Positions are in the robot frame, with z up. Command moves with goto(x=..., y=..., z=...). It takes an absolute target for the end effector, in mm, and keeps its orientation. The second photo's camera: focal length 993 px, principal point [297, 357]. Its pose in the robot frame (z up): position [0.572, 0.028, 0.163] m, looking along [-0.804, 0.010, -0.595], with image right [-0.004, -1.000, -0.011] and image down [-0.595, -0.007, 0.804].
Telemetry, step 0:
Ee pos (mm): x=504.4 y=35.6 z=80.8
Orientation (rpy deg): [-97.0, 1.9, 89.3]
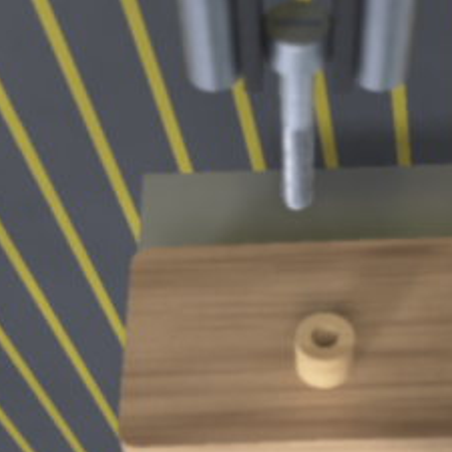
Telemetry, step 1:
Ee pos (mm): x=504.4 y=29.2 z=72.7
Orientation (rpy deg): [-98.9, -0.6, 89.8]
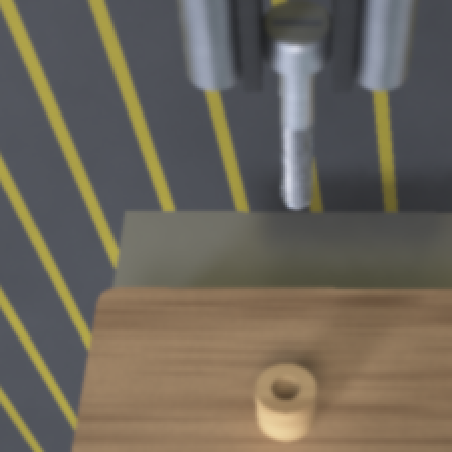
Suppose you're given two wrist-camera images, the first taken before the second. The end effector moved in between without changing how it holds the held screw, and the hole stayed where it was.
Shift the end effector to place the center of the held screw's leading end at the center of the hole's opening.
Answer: goto(x=462.3, y=31.2, z=74.1)
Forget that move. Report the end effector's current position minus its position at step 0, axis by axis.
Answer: x=0.0 y=-6.4 z=-8.1
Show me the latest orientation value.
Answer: [-98.9, -0.6, 89.8]
